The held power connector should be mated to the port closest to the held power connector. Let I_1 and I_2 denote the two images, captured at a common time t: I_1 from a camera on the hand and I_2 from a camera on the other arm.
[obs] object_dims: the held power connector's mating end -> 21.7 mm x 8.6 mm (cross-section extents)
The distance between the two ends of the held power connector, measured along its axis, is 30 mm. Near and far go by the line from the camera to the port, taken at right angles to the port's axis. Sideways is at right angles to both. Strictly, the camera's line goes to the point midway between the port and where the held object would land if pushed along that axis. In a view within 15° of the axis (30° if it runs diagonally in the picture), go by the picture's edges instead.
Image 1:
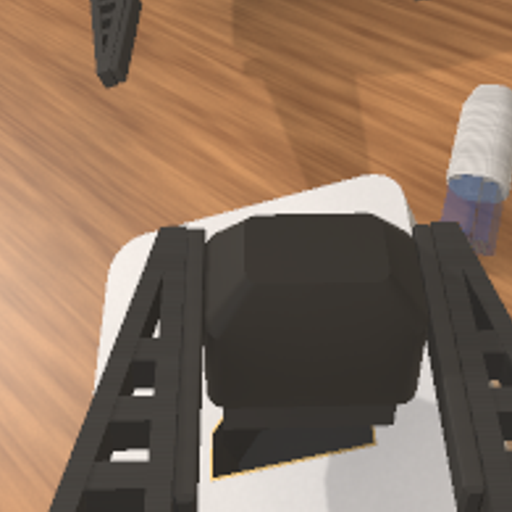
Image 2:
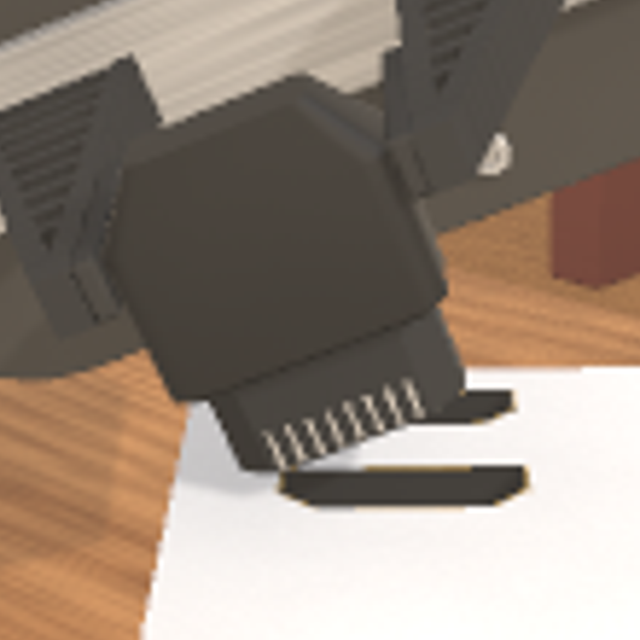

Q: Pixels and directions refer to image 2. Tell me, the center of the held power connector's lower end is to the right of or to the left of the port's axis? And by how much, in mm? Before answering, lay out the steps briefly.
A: Leading end at (354, 427), port at (404, 487)
Gap along the axis ≈ 5.9 mm
Pushed straight in, it lands at (356, 488)
Its miss has a component of 48.3 px to the left
Scale that way ≈ 10.99 px/mm
Offset = 48.3 / 10.99 = 4.4 mm
So: left, 4.4 mm
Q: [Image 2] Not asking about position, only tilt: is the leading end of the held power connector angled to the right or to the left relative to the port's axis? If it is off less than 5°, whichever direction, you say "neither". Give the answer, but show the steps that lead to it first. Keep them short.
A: Leading end at (354, 427)
20 mm back along its center line: (263, 225)
If it were straight, that would be at (347, 206)
The difference has a component of 84.6 px to the left
At about 11.8 px/mm, that's 84.6 / 11.8 = 7.2 mm
Its back end leans asin(7.2 / 20) = 21° that way, so its leading end points to the right
So: right
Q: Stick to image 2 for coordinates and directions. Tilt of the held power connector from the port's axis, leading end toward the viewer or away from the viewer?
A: away
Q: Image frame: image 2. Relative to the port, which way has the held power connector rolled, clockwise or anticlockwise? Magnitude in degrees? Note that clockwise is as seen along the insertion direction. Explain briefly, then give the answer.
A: Across its leading end, its midline runs from (243, 469) to (466, 384)
Matched to the port, that would run from (243, 469) to (466, 384)
So it's rolled about 0°
So: 0°
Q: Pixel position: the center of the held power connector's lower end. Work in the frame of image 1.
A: (306, 394)
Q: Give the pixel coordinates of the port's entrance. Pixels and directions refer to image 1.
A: (290, 423)
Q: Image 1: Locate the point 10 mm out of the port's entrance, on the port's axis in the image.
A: (264, 387)
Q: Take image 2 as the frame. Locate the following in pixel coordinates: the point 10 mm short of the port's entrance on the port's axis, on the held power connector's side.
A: (402, 382)
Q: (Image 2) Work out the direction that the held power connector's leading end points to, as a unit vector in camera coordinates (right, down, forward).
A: [0.35, 0.79, 0.50]
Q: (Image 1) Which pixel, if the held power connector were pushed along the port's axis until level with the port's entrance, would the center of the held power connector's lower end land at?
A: (320, 415)
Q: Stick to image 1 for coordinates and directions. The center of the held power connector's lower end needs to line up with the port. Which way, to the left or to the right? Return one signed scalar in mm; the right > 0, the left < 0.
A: -3.8
